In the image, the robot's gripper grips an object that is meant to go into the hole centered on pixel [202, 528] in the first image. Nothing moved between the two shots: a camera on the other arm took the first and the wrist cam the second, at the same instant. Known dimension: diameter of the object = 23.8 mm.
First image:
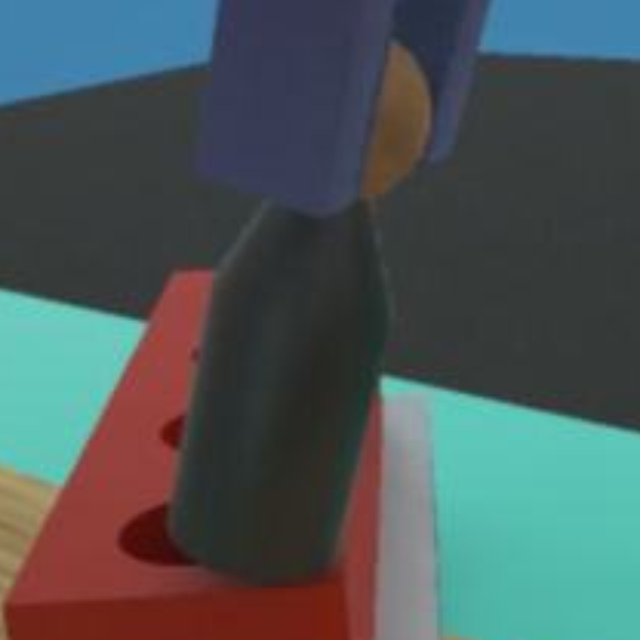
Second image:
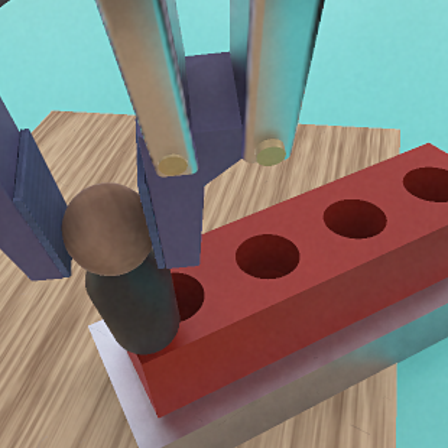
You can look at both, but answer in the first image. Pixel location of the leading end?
(252, 536)

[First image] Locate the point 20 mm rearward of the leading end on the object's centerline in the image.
(280, 409)

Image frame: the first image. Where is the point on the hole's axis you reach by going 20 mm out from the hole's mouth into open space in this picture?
(186, 401)

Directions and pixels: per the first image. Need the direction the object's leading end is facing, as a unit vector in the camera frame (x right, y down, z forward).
[-0.22, 0.88, 0.42]

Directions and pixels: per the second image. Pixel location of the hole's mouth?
(171, 297)

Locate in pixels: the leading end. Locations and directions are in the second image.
(145, 321)

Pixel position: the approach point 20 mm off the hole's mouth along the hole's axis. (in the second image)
(163, 258)

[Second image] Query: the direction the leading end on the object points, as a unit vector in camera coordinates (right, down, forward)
[0.07, 0.44, 0.89]

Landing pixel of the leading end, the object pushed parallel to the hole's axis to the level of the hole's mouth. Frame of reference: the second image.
(147, 328)

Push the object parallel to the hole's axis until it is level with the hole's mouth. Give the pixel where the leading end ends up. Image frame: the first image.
(256, 565)

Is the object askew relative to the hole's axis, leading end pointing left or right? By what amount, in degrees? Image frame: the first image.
Left, 16 degrees

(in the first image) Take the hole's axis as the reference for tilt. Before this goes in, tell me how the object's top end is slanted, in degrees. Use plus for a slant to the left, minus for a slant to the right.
-16°

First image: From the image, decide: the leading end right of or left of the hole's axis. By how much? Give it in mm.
Right, 6.9 mm

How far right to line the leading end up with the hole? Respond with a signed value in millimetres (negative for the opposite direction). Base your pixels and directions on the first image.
-6.9

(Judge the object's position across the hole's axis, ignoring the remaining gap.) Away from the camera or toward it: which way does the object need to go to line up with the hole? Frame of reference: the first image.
away

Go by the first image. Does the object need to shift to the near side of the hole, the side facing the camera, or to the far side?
far

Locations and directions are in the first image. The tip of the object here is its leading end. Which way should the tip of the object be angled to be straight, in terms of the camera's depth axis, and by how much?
Toward the camera, 8°

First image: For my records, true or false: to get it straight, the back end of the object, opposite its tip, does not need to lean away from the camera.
False
